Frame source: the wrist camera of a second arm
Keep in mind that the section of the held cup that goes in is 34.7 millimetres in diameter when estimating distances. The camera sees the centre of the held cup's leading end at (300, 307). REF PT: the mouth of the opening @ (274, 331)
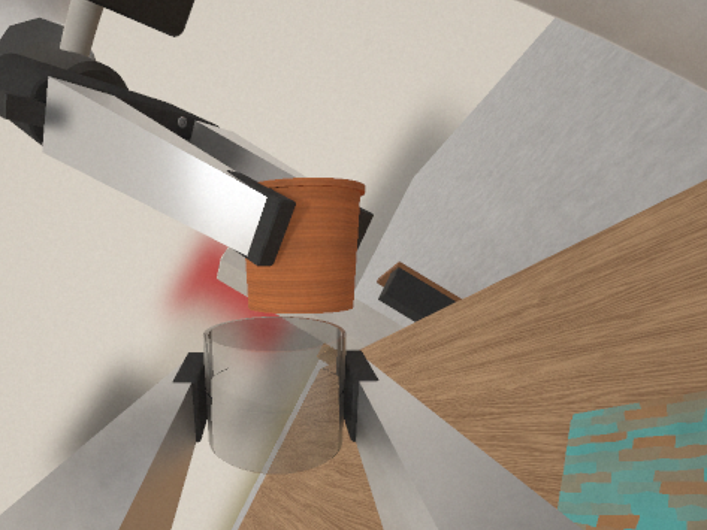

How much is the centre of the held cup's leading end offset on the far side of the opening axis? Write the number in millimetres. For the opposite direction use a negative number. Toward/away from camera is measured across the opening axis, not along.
16.3

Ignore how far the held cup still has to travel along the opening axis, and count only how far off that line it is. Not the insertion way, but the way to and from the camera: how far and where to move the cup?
16.3 mm closer to the camera

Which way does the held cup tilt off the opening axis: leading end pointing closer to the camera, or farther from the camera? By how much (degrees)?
closer, 5°

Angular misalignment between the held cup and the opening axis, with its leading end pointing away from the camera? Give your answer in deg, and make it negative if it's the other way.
-5
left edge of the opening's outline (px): (209, 331)
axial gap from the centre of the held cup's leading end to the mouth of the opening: 4.2 mm
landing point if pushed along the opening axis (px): (300, 319)
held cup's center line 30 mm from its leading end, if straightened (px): (300, 214)
